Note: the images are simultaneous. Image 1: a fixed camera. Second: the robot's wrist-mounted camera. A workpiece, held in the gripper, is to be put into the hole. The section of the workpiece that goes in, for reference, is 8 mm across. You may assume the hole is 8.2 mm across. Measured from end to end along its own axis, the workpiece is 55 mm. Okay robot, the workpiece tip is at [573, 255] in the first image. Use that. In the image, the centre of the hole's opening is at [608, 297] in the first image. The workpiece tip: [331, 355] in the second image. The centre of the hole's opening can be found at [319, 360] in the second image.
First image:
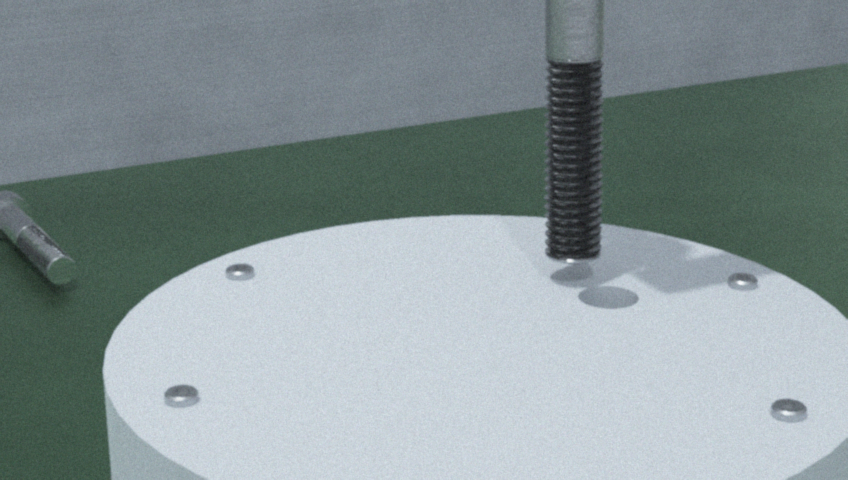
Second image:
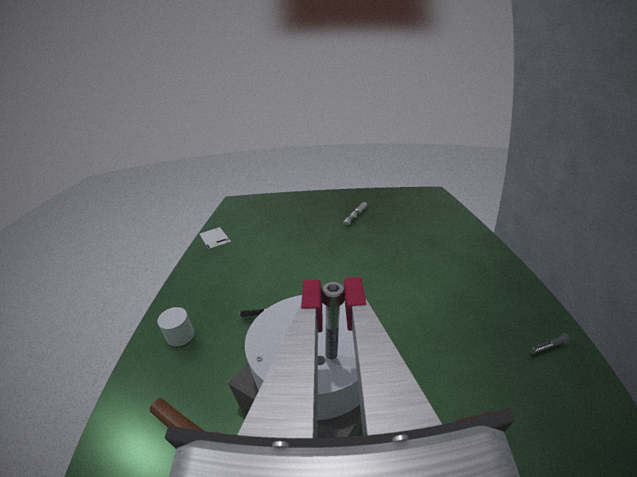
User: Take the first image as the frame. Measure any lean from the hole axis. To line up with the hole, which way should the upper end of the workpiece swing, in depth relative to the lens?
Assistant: Toward the lens

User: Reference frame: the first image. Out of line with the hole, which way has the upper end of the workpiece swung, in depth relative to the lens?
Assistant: Away from the lens

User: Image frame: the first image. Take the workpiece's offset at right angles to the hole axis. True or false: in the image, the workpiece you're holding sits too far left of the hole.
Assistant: True

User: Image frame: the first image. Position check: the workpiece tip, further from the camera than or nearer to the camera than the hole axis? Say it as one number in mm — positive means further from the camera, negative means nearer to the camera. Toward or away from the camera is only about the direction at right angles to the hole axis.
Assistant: 6

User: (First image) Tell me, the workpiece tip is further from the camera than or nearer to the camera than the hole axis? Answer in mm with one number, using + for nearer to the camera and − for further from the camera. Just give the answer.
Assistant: -6

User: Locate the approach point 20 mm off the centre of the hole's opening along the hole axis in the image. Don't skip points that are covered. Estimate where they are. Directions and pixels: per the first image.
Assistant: [614, 155]

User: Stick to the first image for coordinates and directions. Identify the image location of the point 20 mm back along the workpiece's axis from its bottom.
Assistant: [574, 114]

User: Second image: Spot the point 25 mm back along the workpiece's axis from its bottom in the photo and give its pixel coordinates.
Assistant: [332, 328]

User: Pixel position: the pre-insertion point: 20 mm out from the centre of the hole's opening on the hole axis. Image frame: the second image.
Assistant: [317, 340]

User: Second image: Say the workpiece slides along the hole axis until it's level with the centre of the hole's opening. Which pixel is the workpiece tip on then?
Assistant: [331, 358]

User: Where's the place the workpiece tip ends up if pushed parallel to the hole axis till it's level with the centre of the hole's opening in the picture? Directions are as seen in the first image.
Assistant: [572, 279]
